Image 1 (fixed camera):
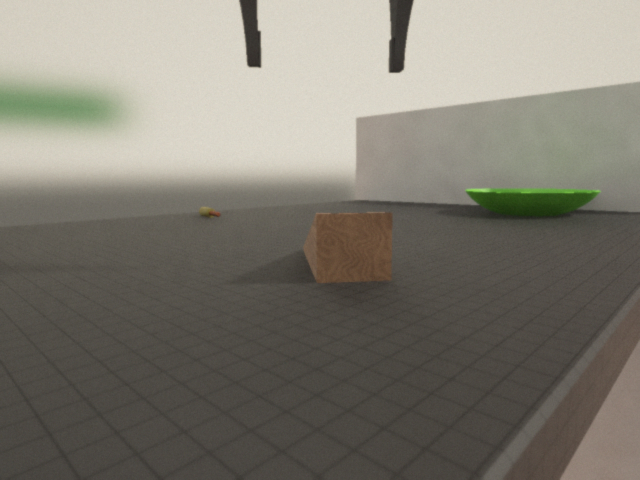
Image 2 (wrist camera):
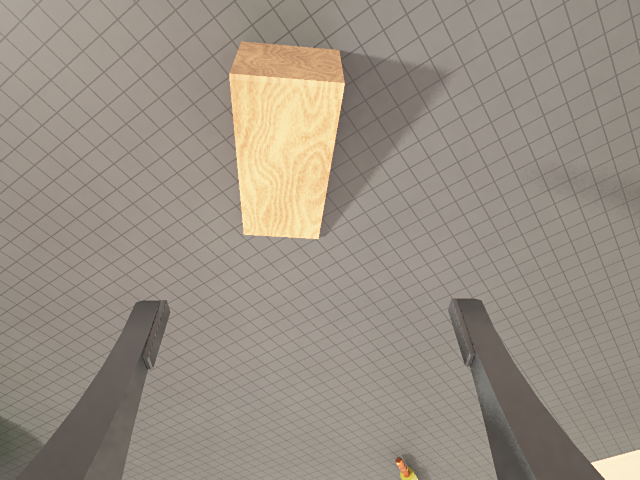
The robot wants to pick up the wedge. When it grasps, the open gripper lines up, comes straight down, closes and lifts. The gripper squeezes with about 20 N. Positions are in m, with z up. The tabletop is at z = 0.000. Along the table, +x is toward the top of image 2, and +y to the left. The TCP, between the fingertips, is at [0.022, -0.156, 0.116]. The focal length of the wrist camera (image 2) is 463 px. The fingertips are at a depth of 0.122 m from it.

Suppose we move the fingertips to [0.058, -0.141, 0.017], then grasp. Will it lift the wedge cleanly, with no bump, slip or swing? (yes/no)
no

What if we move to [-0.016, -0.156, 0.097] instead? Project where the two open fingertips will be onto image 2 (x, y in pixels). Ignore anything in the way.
[204, 338] and [417, 336]

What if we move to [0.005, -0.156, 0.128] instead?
[172, 382] and [448, 380]

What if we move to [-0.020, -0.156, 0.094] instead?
[207, 340] and [414, 339]

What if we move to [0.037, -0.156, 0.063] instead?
[196, 153] and [420, 153]
